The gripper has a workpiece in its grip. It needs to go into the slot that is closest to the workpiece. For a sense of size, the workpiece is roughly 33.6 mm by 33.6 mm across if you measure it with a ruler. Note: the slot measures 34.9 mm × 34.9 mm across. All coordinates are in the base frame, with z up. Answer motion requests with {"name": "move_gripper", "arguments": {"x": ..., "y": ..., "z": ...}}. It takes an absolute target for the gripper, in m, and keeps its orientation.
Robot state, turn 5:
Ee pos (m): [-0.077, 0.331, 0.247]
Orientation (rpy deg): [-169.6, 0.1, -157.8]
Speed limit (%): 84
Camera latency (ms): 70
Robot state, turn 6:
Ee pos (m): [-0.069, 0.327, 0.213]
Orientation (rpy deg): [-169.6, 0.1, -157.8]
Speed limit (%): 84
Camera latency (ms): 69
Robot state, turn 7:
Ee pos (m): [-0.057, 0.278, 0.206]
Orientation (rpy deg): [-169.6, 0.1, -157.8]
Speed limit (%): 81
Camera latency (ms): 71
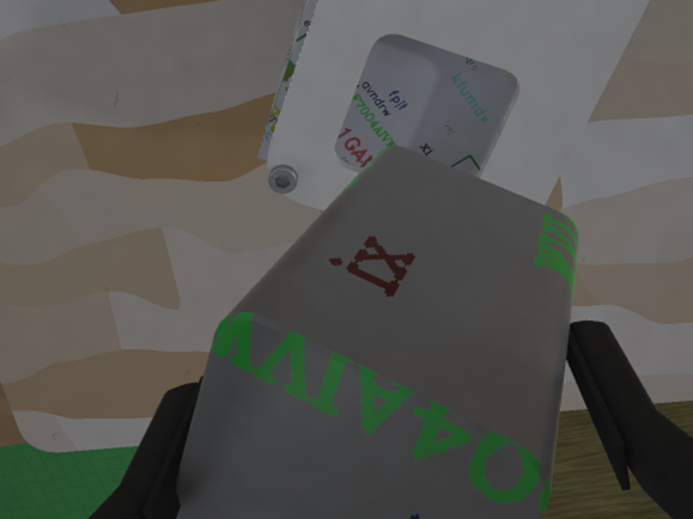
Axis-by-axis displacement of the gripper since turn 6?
[0.012, -0.049, -0.007]
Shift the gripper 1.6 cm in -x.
{"name": "move_gripper", "arguments": {"x": -0.073, "y": 0.278, "z": 0.206}}
